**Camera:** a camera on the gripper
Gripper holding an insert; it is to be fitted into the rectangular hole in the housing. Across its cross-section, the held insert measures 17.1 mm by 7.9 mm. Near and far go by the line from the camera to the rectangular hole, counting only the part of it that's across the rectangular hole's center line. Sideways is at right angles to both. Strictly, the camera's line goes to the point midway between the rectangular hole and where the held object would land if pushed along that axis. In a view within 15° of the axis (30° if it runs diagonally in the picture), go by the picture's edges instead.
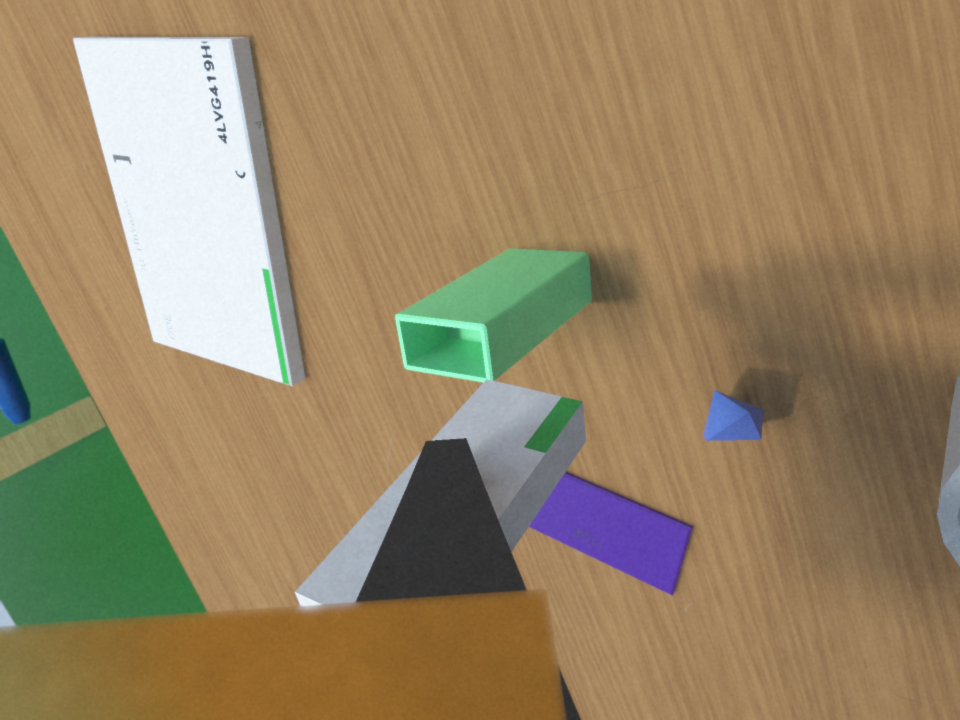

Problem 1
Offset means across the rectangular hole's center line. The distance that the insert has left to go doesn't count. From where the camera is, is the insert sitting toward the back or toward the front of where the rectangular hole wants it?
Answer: front
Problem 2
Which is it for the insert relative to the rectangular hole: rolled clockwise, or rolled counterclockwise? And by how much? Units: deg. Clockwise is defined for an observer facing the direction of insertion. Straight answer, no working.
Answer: clockwise, 4.1°
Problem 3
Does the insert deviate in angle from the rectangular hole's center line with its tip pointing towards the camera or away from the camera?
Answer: towards
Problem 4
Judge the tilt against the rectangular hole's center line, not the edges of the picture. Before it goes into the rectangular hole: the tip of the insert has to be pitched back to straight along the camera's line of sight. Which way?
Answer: Away from the lens
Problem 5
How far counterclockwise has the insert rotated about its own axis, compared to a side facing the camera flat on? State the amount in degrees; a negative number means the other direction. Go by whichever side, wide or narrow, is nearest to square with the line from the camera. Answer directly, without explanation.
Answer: 34.0
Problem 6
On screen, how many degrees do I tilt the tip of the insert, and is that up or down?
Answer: 6.9°, down
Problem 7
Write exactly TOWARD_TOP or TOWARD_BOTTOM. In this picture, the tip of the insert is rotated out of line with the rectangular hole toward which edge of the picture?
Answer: TOWARD_TOP
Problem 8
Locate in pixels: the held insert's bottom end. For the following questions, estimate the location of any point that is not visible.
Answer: [535, 409]
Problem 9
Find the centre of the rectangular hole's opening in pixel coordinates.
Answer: [441, 348]
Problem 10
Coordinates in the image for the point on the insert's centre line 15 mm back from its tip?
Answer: [488, 469]
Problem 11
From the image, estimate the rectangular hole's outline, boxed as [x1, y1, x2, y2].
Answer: [399, 320, 486, 378]
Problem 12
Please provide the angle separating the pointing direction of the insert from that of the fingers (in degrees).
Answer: 34.2°
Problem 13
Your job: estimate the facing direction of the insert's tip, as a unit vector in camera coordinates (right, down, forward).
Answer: [0.51, -0.54, 0.67]
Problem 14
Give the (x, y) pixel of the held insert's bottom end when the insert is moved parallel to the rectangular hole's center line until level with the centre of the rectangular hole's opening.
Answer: [569, 377]
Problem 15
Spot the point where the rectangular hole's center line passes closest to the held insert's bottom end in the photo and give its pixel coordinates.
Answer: [402, 375]
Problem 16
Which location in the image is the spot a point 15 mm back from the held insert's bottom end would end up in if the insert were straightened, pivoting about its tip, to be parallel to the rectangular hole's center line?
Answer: [486, 456]
